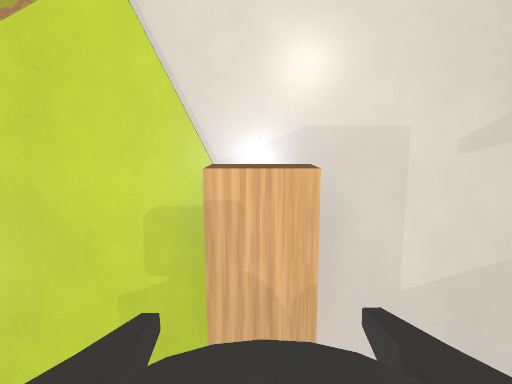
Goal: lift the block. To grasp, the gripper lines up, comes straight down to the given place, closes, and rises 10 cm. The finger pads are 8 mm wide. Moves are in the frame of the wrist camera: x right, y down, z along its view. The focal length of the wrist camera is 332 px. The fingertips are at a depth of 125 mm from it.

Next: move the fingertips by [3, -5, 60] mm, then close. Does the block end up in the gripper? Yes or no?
No

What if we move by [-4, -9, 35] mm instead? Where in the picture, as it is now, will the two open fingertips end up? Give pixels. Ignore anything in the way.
[173, 273] and [331, 269]

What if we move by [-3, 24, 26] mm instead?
[170, 351] and [337, 347]
